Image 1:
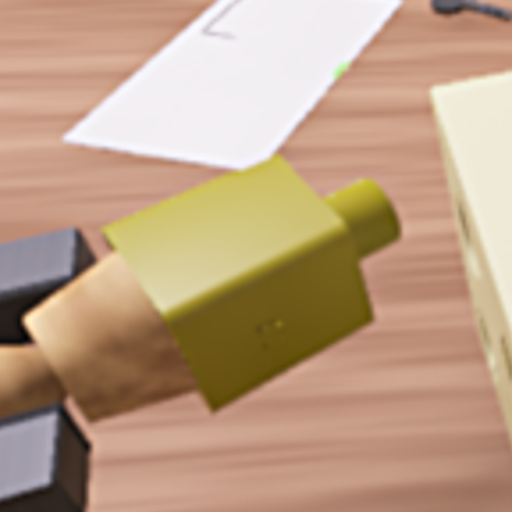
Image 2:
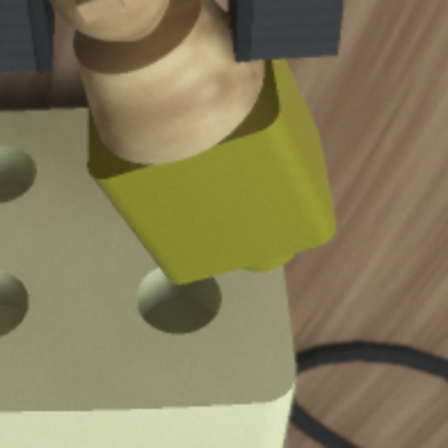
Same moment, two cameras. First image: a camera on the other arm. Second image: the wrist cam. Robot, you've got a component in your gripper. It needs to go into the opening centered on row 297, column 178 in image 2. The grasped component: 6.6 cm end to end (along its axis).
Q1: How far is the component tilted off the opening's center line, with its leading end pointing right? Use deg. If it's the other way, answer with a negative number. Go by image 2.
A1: 21.1
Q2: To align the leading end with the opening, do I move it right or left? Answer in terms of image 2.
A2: Left
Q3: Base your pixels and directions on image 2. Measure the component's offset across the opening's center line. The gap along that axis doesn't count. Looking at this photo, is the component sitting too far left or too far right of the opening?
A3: It's sitting too far right.
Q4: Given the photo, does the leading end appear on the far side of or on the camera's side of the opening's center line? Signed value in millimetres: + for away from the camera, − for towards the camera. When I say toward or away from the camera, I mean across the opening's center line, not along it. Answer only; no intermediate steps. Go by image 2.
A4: 4
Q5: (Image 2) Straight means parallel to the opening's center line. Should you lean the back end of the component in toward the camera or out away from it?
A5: away
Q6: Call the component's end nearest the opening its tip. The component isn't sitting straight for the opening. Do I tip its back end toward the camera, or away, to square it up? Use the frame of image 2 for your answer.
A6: Away
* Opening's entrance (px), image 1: (467, 236)
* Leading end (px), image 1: (383, 209)
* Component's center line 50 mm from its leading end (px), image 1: (55, 373)
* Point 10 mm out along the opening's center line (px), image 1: (403, 252)
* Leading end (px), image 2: (265, 240)
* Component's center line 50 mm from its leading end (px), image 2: (135, 18)
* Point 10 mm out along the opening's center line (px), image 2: (178, 261)
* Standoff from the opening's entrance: 11 mm
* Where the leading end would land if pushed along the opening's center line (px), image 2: (261, 282)
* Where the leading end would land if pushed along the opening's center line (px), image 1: (452, 192)
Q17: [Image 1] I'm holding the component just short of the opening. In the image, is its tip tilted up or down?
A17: Up
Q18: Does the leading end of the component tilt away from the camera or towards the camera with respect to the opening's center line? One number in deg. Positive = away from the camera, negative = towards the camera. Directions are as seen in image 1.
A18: 16.7
